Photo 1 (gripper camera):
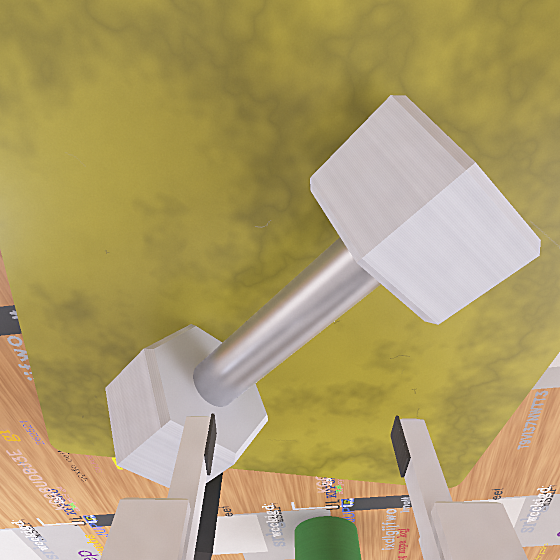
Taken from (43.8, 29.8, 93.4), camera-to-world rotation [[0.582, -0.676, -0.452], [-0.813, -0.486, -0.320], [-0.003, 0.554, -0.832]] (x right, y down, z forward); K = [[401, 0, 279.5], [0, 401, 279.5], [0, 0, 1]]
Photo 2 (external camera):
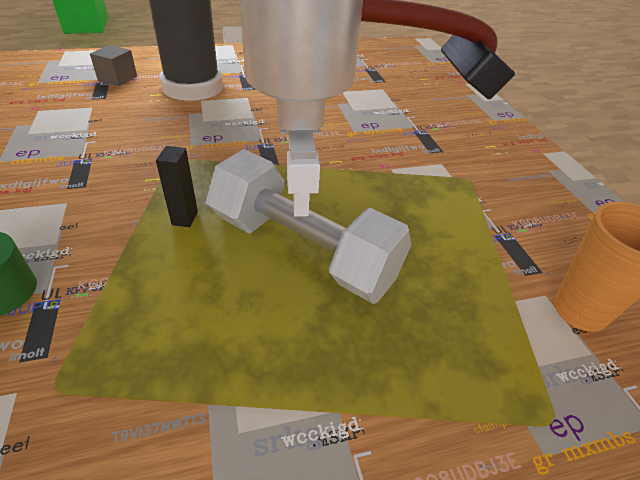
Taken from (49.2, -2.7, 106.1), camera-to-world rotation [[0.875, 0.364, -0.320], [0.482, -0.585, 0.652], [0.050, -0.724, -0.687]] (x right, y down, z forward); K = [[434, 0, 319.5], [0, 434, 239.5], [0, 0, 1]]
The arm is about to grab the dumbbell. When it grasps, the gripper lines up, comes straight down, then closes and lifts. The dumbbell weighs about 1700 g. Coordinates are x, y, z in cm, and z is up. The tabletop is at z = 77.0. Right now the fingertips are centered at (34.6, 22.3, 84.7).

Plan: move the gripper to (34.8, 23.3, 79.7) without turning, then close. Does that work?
No

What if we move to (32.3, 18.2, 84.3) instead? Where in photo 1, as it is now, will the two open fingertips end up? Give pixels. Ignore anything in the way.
(274, 481) and (422, 483)

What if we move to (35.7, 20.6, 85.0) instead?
(274, 433) and (453, 436)

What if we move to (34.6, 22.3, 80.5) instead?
(229, 340) and (370, 342)
